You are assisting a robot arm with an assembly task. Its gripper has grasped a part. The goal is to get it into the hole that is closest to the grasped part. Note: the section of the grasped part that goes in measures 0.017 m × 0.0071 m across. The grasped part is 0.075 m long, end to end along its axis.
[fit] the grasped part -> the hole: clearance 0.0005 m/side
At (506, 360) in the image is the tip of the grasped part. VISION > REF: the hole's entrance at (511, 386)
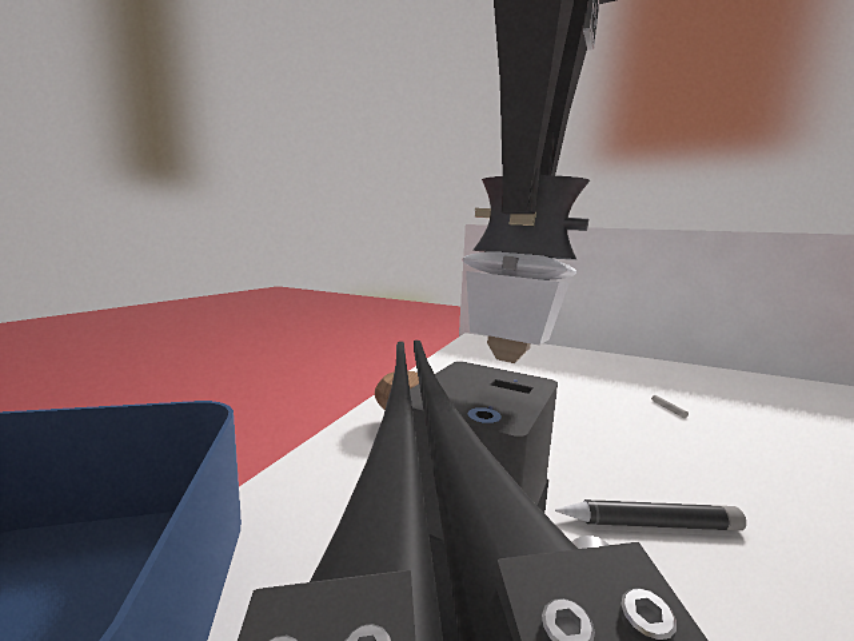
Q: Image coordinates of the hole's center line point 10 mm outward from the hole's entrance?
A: (513, 365)
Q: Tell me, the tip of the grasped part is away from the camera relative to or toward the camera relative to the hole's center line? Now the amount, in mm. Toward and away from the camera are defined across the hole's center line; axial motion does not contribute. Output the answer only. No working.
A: 10.8 mm toward
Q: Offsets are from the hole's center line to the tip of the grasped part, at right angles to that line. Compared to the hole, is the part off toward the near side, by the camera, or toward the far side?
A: Toward the near side, 10.8 mm.
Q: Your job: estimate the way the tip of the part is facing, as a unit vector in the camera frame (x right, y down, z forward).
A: [-0.11, 0.98, 0.14]
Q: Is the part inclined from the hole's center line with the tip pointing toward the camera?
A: Yes
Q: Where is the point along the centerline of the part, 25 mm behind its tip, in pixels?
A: (514, 303)
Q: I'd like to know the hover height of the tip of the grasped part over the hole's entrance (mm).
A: 15.3
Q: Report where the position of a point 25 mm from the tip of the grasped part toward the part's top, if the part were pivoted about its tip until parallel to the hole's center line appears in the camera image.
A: (511, 303)
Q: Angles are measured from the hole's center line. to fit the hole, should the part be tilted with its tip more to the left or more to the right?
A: right
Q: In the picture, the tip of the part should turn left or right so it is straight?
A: right
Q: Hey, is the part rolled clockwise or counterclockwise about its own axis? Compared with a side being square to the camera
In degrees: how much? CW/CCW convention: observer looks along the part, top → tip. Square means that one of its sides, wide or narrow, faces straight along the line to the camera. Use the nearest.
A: 15° clockwise
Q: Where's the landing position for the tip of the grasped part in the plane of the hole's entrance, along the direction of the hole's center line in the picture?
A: (503, 394)
